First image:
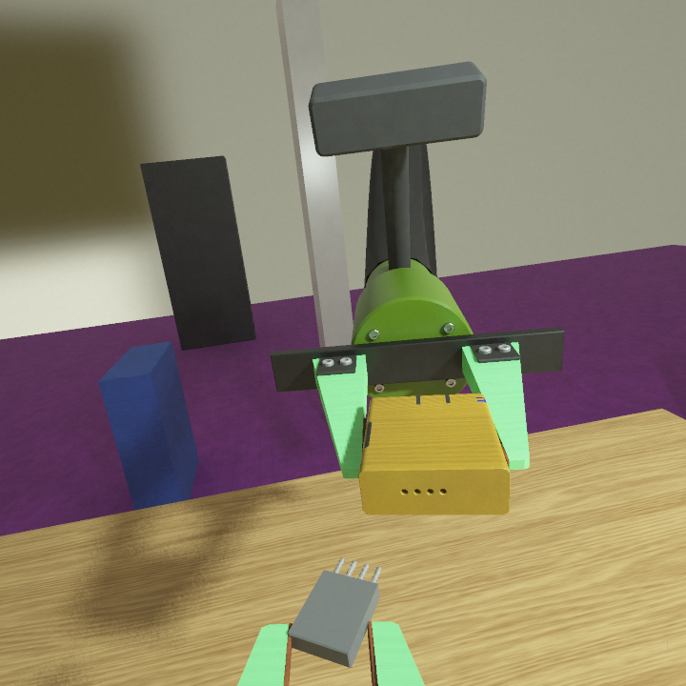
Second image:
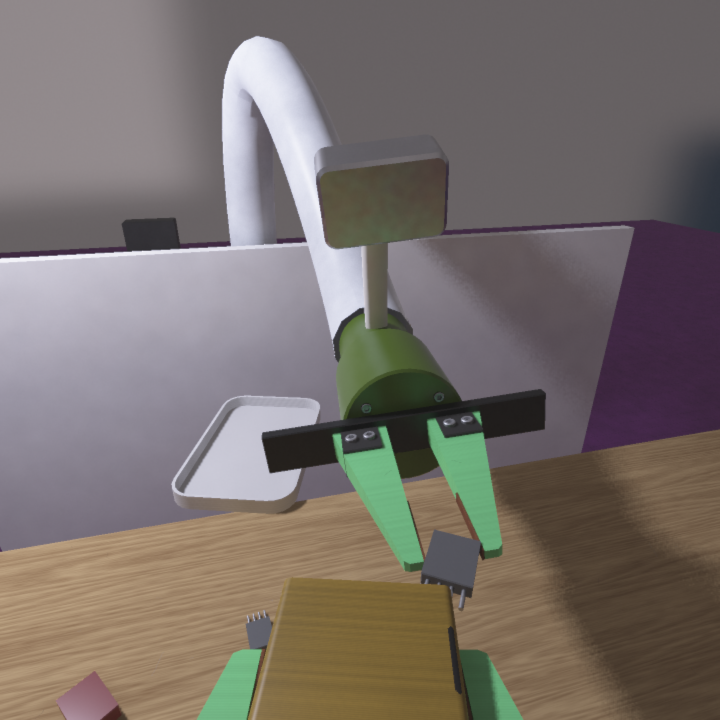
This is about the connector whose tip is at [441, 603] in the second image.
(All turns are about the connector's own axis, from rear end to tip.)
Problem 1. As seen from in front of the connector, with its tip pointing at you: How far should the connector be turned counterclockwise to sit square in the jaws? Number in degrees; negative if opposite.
+8
